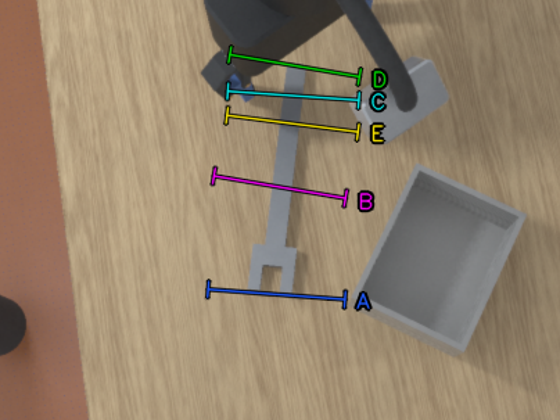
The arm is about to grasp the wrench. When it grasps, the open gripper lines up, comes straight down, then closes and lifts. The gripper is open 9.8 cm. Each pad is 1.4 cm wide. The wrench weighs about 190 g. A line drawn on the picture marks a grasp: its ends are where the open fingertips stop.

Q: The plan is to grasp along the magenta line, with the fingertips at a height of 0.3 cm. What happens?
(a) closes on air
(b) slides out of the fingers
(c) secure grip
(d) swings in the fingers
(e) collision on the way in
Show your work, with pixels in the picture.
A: Open fingertips: (213, 175) and (345, 198)
Way in: clear.
The fingers overlap it by 0.5 cm from their tips.
Width at the pads: 1.4 cm
Once gripped, the pads press on it head-on.
Weight: about 190 g
Center of mass: (282, 186), 0.1 cm horizontally from the middle of where it's gripped
The pads can hold that.
Answer: c
